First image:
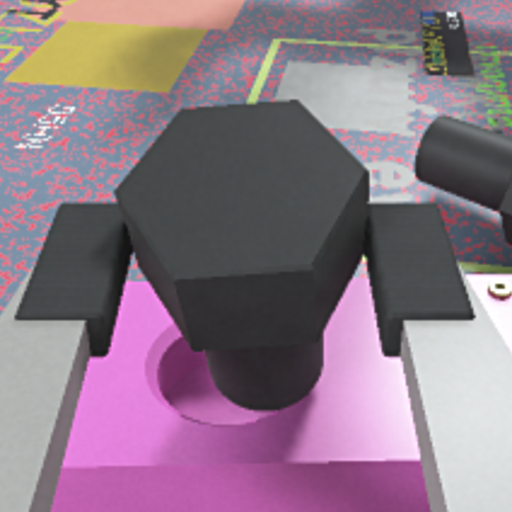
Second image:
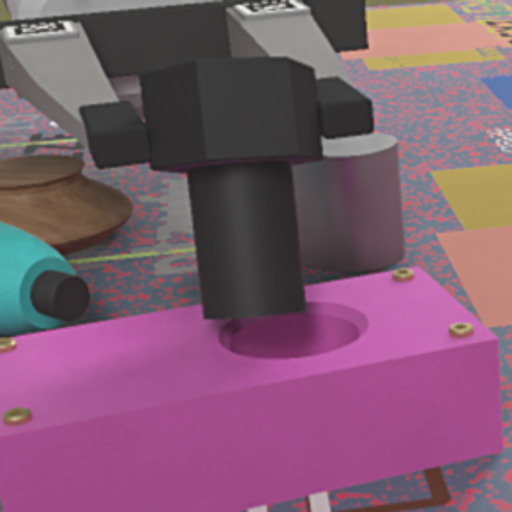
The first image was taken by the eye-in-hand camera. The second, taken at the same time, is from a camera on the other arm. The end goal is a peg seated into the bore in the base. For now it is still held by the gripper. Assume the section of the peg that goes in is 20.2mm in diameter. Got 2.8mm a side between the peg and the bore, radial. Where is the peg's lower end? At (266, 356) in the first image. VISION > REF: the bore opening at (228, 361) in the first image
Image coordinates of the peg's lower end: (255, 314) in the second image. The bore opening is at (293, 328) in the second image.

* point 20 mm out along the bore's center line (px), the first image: (225, 271)
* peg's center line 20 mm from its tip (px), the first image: (257, 293)
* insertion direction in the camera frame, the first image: [0.00, 0.86, 0.51]
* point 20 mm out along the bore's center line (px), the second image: (282, 232)
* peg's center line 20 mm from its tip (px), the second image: (244, 212)
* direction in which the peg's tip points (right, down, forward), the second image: [0.08, 0.99, 0.14]
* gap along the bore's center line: 3.4 mm
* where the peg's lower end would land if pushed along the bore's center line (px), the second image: (257, 330)
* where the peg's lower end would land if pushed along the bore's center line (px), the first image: (266, 371)

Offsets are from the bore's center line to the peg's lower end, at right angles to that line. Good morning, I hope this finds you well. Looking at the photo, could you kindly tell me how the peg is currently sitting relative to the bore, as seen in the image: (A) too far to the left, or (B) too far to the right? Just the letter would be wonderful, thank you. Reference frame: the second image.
A

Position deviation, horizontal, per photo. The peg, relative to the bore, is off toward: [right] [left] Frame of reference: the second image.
Left

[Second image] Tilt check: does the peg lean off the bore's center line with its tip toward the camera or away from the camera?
toward

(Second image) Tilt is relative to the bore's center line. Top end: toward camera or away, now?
away

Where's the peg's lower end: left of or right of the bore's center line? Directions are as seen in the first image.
right

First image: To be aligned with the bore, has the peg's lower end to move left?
yes
